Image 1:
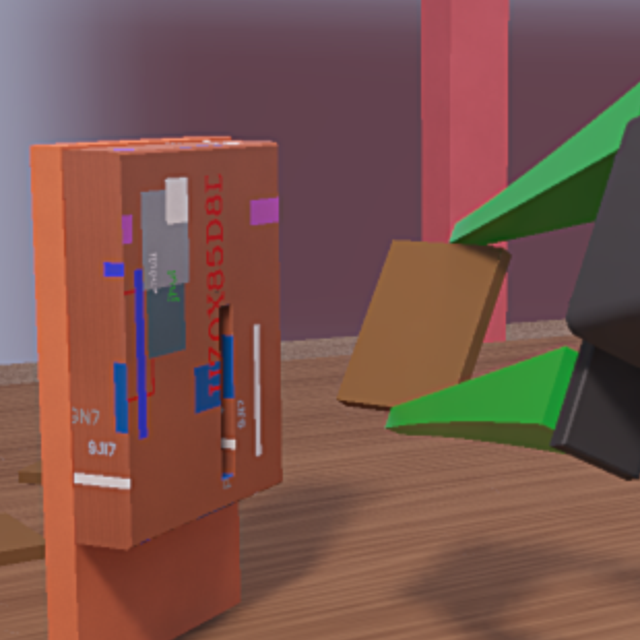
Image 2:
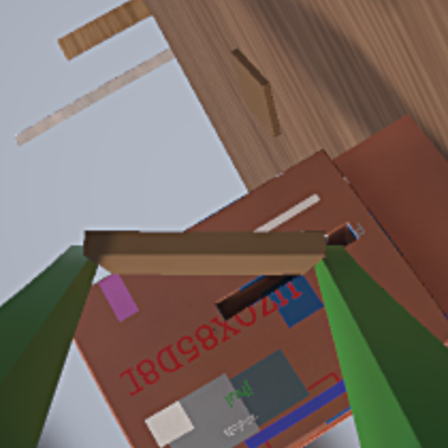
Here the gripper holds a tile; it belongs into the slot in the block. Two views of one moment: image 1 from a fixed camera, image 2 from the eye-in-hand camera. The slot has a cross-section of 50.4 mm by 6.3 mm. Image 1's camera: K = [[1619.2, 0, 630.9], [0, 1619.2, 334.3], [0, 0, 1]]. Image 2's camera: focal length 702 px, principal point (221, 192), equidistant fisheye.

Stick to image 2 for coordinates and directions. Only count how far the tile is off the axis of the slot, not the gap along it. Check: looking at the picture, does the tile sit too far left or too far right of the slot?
Too far left

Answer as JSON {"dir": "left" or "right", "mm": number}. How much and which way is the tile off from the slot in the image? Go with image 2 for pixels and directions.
{"dir": "left", "mm": 22.0}

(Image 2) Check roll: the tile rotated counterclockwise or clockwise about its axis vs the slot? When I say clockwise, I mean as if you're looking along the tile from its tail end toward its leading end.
clockwise

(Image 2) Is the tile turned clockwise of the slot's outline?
Yes.

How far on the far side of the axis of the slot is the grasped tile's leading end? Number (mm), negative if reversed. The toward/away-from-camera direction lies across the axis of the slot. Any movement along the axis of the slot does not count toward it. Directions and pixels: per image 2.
-8.9

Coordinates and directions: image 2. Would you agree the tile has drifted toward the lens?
Yes

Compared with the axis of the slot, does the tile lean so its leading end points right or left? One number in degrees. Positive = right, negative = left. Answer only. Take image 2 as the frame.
-4

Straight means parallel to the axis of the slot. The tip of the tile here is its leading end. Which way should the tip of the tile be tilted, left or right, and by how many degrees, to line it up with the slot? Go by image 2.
Right, 4 degrees

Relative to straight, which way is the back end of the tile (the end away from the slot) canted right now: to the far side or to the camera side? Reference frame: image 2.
Camera side
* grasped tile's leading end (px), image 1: (369, 322)
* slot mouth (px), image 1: (227, 392)
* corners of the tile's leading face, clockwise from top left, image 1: (392, 239), (402, 247), (346, 406), (335, 399)
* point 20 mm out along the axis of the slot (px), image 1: (287, 397)
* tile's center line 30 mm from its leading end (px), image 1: (454, 330)
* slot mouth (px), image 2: (287, 270)
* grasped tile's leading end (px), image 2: (207, 265)
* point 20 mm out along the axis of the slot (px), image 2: (287, 250)
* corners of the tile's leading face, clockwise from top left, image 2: (112, 254), (303, 254), (304, 274), (112, 274)
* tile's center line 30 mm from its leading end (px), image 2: (205, 249)
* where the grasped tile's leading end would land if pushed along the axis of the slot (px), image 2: (225, 310)
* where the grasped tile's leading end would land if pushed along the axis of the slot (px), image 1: (225, 311)
